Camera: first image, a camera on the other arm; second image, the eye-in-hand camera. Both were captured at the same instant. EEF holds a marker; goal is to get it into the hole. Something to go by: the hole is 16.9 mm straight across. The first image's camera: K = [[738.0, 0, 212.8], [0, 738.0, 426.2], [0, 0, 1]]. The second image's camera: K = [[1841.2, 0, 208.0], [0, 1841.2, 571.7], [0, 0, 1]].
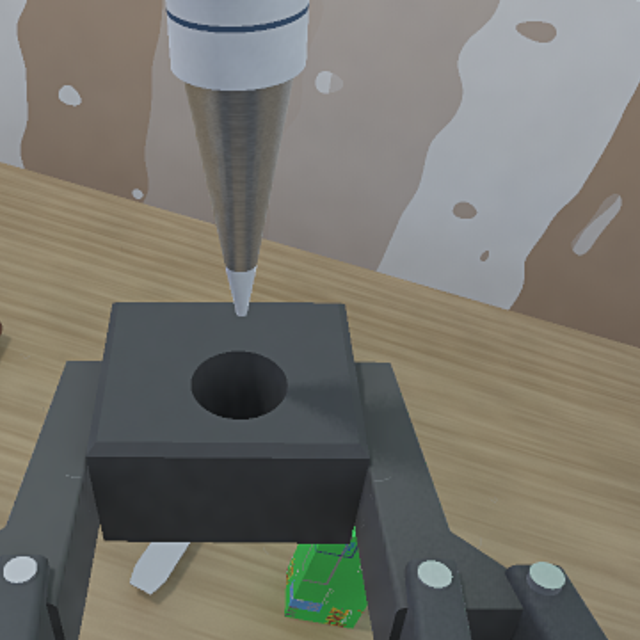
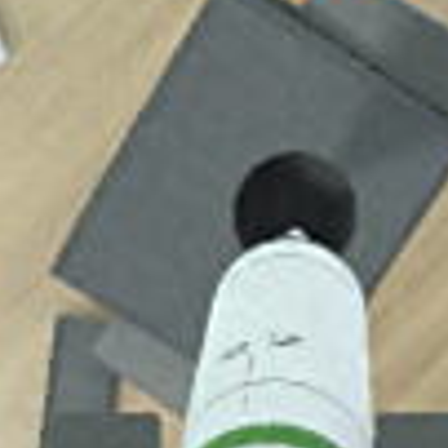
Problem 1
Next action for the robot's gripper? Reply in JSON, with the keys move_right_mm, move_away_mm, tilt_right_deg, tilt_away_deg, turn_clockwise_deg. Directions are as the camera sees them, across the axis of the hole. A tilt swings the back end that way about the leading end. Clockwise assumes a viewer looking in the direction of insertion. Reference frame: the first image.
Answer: {"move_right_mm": -0.1, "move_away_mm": -0.2, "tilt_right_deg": 2, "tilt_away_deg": -1, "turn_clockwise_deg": 0}
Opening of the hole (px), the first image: (239, 383)
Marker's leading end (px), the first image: (241, 313)
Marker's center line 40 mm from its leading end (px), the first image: (237, 47)
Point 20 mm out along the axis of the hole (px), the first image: (241, 291)
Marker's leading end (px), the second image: (295, 236)
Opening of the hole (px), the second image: (294, 214)
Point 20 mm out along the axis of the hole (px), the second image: (296, 246)
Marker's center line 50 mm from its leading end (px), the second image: (286, 346)
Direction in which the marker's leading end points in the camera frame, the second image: [0.06, -0.39, 0.92]
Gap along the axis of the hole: 15.5 mm
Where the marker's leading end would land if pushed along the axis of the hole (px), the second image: (294, 212)
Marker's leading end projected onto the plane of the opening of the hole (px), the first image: (239, 383)
